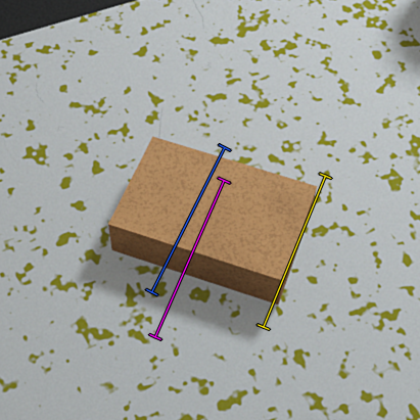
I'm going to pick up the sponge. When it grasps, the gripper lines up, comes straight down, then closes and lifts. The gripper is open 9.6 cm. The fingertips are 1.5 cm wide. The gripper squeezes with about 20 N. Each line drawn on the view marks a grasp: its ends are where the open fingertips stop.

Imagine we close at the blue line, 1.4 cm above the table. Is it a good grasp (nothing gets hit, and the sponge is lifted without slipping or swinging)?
Yes.
